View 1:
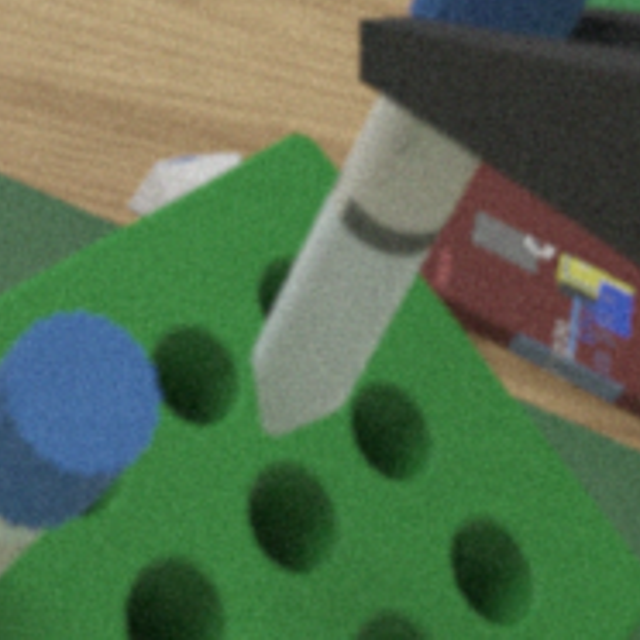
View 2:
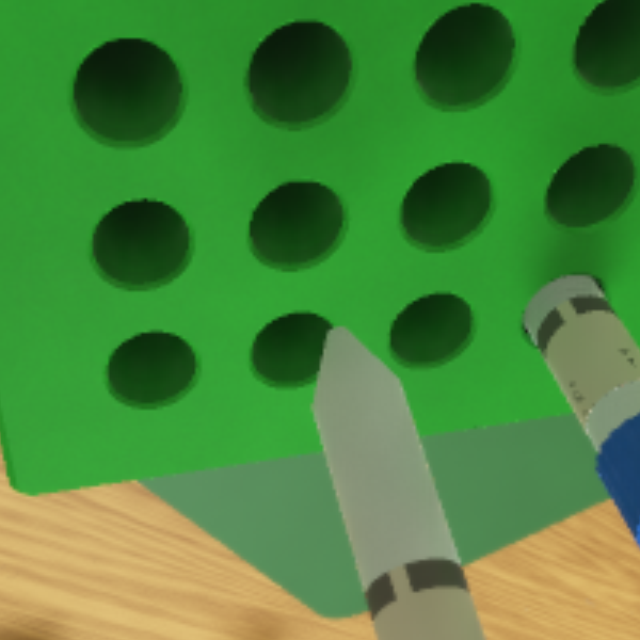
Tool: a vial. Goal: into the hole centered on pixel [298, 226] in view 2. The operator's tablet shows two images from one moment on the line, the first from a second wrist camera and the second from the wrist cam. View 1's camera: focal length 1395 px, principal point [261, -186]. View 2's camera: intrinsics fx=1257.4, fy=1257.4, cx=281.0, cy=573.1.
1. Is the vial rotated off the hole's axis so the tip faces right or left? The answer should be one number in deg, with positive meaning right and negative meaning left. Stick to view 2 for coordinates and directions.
4.5
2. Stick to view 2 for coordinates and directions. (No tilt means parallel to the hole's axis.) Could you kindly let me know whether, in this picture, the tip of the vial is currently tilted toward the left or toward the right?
The tip is tilted toward the right.
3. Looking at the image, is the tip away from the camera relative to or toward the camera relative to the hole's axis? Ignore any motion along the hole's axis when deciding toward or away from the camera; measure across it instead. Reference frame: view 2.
Away
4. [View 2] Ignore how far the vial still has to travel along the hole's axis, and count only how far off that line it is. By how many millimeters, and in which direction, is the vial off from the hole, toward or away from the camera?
10 mm away from the camera
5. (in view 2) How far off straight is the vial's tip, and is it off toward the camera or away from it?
12.0°, toward the camera
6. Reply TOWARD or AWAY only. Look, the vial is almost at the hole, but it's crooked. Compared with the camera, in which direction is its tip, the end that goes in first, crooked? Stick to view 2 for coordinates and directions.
TOWARD
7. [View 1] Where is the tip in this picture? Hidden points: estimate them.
[273, 424]
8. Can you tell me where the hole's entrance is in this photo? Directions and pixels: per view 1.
[295, 517]
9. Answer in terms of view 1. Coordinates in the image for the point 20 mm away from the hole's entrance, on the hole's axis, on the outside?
[377, 452]
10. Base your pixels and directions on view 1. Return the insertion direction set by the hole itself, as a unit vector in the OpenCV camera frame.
[-0.45, 0.67, 0.59]
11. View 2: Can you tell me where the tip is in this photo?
[337, 334]
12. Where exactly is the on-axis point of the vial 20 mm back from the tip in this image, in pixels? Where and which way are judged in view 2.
[375, 459]
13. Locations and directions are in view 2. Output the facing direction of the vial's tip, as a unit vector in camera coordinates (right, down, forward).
[-0.22, -0.86, 0.46]
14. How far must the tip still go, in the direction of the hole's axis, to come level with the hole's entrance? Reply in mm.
11 mm
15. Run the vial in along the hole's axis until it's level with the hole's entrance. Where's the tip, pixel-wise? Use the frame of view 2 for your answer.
[317, 285]
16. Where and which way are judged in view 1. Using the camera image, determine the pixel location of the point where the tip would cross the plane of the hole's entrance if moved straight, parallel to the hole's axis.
[233, 460]
